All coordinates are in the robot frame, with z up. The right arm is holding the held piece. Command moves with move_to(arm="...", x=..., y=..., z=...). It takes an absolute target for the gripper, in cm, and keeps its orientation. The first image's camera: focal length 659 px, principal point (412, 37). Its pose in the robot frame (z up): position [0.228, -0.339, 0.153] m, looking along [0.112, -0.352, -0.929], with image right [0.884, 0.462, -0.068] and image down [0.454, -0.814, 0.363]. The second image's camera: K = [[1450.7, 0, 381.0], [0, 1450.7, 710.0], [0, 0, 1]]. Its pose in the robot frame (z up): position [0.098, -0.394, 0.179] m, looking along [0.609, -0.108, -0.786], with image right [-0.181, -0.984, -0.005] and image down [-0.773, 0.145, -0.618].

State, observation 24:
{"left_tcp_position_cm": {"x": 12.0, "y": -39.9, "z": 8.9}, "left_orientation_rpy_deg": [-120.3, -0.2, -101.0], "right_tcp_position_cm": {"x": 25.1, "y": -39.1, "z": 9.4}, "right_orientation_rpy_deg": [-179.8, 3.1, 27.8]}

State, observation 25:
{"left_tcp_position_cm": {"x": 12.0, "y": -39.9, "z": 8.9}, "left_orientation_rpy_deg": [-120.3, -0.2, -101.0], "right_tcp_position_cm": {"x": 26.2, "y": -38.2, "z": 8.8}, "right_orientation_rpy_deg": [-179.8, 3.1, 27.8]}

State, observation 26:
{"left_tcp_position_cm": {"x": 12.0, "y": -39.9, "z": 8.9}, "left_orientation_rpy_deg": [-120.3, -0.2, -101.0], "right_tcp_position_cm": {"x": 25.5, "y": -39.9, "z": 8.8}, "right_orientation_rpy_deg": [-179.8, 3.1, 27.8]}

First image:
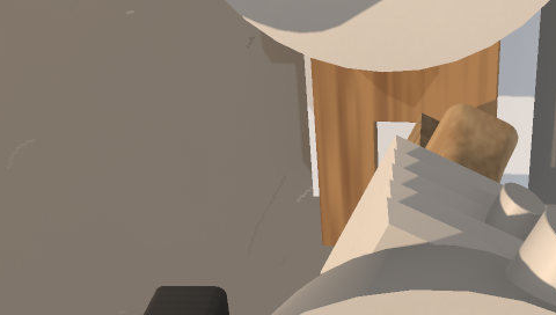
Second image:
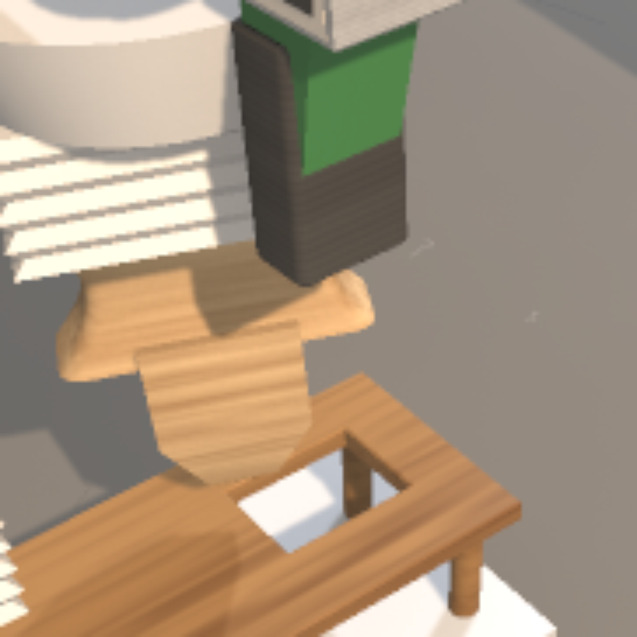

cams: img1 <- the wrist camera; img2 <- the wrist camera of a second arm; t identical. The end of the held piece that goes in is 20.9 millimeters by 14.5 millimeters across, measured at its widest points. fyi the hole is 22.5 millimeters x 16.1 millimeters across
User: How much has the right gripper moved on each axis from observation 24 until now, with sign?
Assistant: {"x": 0.4, "y": -0.8, "z": -0.6}

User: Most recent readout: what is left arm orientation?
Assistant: [-120.3, -0.2, -101.0]

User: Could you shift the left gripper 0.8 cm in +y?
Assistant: move_to(arm="left", x=12.0, y=-39.1, z=8.9)
